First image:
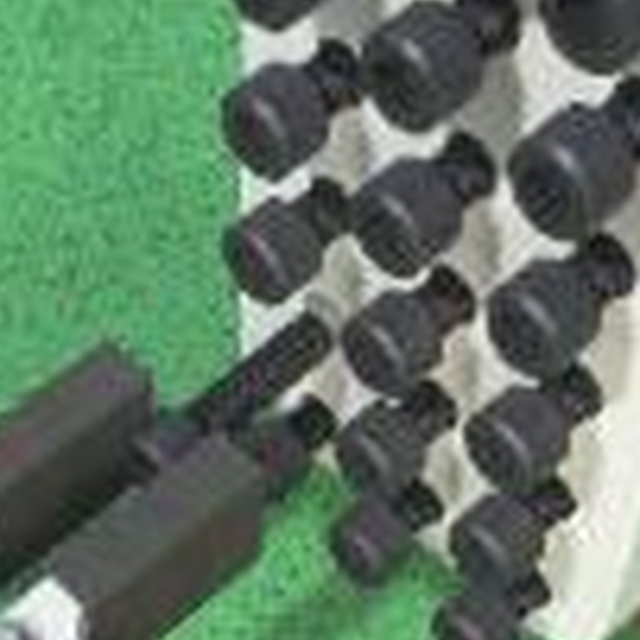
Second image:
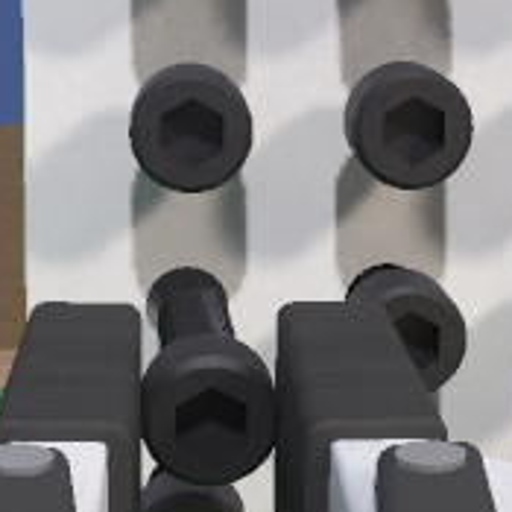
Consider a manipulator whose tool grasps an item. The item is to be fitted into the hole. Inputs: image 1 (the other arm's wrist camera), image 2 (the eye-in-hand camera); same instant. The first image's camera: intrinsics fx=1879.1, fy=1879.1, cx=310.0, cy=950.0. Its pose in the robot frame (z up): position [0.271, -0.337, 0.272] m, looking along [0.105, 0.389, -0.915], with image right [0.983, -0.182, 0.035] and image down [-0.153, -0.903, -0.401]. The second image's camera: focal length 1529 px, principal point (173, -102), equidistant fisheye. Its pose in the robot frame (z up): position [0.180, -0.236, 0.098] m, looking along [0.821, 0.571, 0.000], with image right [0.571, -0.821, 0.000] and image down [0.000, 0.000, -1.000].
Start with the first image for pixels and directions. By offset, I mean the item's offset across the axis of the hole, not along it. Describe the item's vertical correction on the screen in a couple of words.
Move it up

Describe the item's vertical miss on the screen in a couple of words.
Too far down

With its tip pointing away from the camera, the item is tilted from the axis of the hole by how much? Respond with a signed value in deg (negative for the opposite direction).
0
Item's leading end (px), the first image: (318, 332)
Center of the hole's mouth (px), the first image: (326, 319)
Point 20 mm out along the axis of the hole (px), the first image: (232, 394)
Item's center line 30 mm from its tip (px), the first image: (177, 448)
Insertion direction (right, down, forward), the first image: [0.69, -0.65, 0.31]
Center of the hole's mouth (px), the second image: (187, 306)
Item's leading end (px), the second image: (192, 315)
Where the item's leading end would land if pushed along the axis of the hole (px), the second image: (192, 309)
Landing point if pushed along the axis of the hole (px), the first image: (329, 323)

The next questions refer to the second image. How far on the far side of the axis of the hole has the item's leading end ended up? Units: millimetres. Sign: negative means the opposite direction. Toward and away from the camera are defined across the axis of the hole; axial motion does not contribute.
0.4
